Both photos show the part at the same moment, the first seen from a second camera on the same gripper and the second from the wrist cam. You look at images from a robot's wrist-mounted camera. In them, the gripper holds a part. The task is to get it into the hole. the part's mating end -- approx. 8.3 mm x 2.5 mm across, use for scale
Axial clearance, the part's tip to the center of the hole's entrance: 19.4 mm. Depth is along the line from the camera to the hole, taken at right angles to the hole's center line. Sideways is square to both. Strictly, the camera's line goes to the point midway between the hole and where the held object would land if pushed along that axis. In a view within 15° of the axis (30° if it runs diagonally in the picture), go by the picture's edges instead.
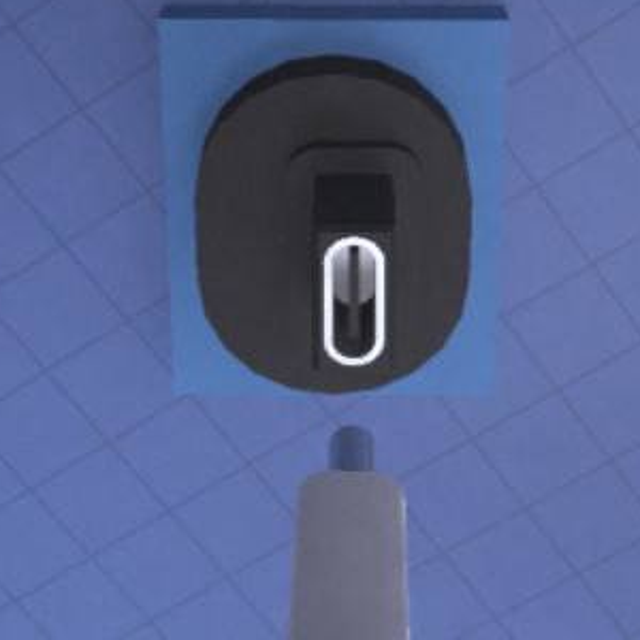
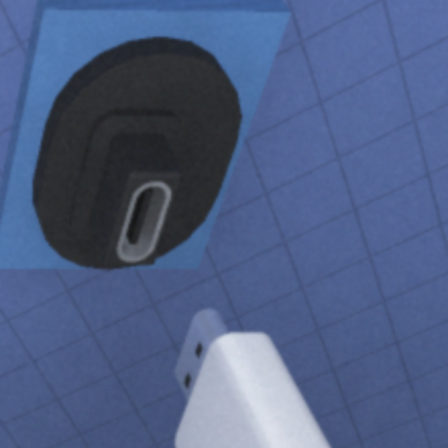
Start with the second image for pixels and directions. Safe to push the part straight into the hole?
Yes. It's lined up and straight, so slide it straight in.
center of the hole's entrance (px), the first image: [353, 302]
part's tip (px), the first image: [352, 485]
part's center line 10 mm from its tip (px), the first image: [349, 622]
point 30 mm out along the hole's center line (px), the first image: [355, 629]
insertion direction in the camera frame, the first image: [0.01, -0.33, 0.94]
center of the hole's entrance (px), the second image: [143, 222]
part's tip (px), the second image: [195, 342]
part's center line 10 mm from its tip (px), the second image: [229, 413]
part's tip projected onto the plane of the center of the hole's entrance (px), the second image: [144, 223]
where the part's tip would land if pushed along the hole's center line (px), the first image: [351, 300]
